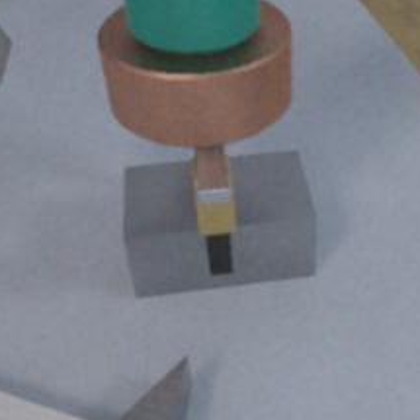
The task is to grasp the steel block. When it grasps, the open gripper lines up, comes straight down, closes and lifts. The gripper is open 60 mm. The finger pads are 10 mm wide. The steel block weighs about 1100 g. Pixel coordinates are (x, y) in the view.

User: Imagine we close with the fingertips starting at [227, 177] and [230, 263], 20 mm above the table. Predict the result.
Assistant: It's held firmly, and lifts cleanly.
